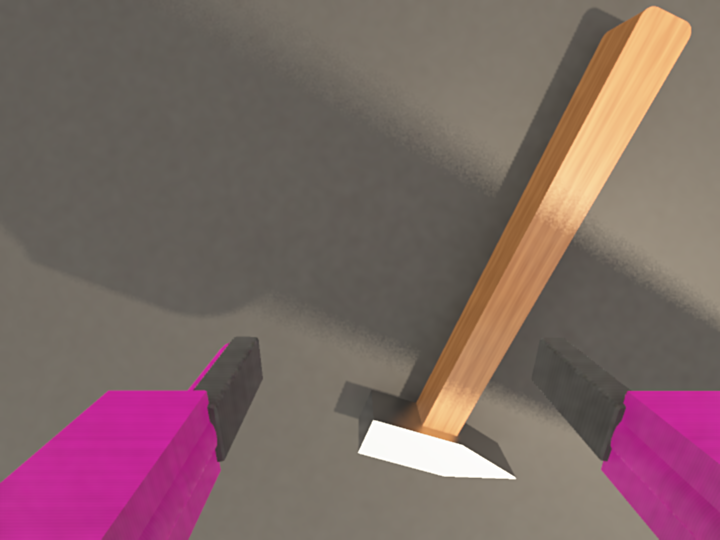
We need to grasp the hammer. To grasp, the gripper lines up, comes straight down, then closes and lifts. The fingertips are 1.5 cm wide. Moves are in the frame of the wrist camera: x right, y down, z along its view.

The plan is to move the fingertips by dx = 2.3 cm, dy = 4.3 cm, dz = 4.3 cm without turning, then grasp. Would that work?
Yes.

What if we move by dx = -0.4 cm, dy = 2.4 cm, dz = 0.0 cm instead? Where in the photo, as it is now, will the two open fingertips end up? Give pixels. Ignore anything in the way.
(250, 427) and (524, 427)
